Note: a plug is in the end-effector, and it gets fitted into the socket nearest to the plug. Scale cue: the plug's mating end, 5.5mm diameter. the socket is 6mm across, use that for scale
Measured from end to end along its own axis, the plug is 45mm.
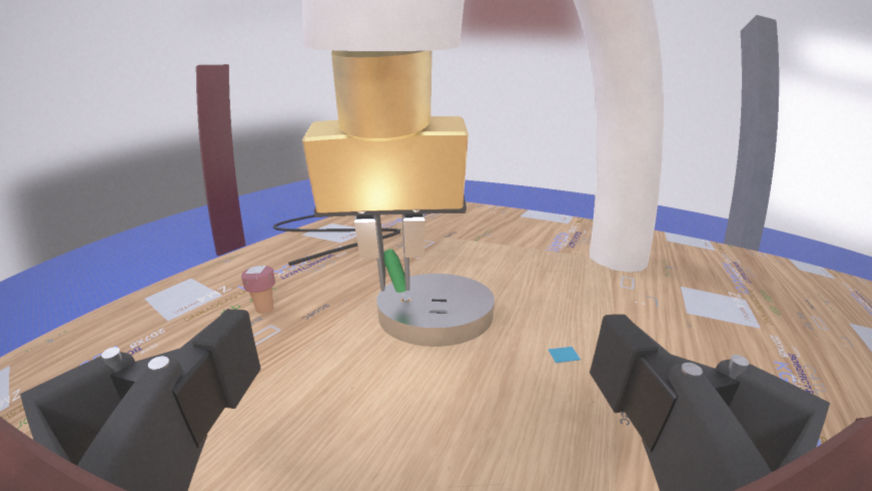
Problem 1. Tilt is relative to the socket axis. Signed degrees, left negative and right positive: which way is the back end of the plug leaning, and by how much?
-16°
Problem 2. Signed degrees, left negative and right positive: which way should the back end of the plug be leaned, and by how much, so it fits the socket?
+16°
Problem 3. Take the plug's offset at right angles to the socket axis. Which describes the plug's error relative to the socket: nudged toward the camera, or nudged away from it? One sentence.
It's nudged toward the camera.
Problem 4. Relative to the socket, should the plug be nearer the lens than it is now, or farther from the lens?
Farther
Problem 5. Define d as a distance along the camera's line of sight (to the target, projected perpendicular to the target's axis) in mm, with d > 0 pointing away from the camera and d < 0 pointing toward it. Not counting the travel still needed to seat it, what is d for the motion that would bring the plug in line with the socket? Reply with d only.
3
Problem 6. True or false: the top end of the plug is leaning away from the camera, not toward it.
False
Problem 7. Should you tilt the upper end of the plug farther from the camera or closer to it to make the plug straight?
farther
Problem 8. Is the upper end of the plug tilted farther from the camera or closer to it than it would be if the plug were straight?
closer
